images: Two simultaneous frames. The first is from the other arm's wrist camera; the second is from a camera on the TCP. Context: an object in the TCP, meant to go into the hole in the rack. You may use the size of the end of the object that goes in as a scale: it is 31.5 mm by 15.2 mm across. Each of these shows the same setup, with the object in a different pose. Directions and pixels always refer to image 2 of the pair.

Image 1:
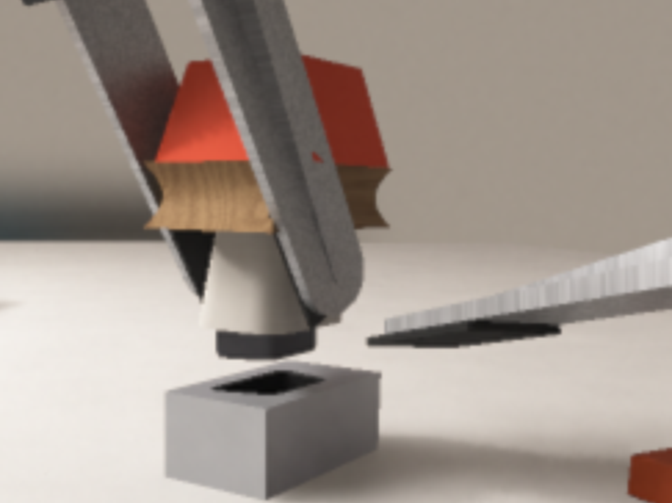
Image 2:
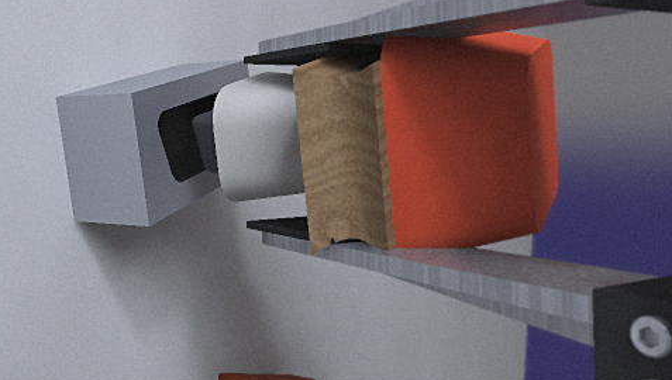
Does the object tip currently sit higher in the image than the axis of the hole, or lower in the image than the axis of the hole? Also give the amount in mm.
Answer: Higher, 0.4 mm
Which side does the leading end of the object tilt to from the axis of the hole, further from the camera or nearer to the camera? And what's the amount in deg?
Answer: 0°
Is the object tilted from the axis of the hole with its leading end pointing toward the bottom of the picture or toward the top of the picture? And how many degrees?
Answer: 0°
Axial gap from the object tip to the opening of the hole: 8.2 mm

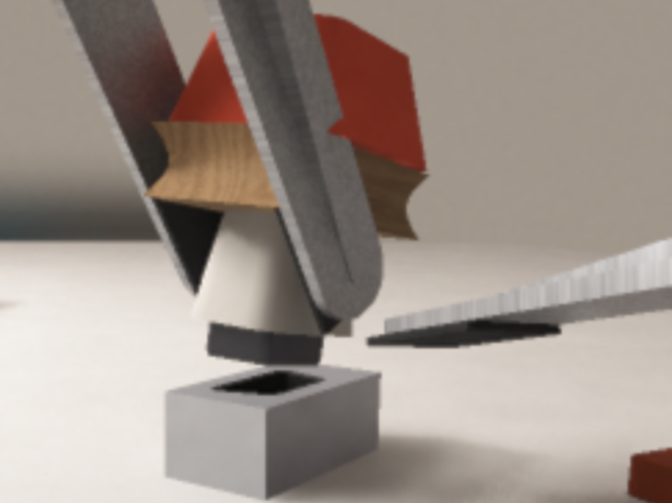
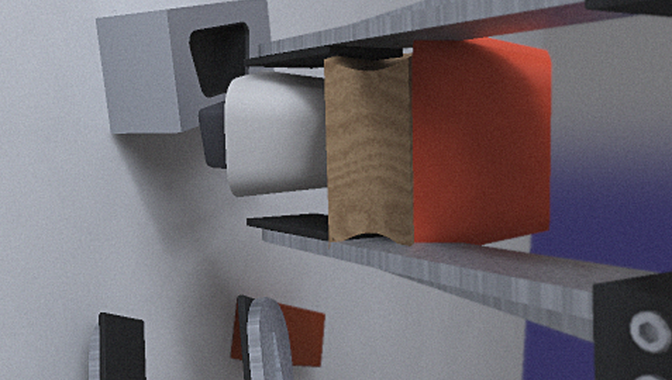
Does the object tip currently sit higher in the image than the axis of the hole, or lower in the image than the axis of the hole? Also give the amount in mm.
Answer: Lower, 18.9 mm
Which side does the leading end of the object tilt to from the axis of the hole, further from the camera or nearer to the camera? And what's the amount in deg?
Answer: Nearer, 8°
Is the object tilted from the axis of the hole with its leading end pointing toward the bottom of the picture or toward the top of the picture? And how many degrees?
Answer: Up, 2°
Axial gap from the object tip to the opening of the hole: 11.4 mm

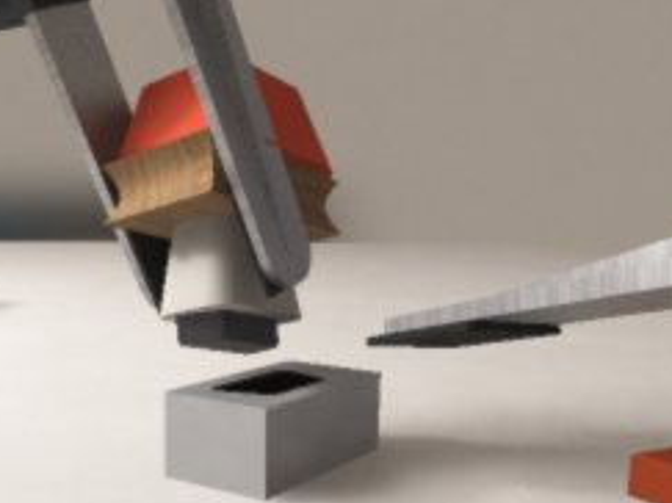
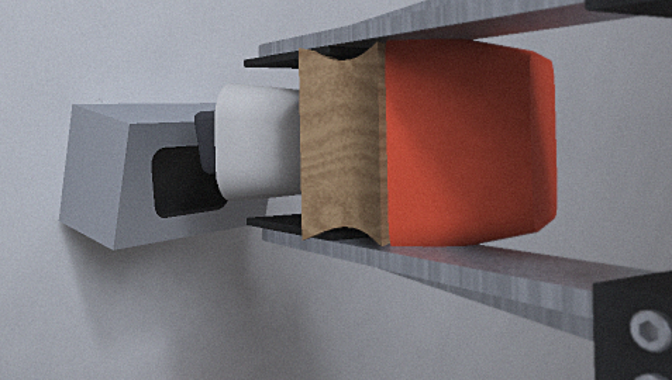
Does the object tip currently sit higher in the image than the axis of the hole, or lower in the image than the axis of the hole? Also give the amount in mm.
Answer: Higher, 11.7 mm
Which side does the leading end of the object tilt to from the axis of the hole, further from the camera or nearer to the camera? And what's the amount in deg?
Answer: Nearer, 9°
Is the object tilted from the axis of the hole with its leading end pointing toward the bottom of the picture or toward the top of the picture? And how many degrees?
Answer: Down, 16°
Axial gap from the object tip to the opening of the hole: 8.5 mm

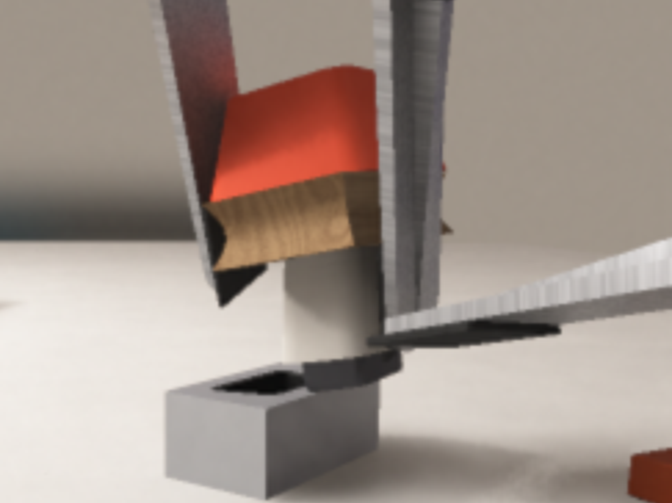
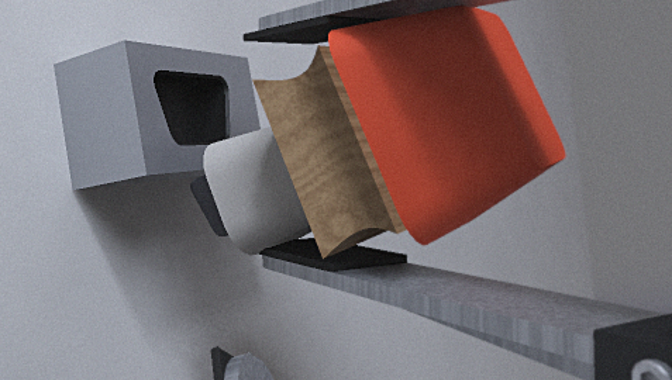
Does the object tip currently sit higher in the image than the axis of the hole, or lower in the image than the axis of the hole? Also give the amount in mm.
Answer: Lower, 25.5 mm
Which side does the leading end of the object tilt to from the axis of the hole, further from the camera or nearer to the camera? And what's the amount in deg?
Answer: Further, 1°
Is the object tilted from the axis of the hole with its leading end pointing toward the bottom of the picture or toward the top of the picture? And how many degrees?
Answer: Down, 11°
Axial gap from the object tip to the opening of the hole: 3.7 mm
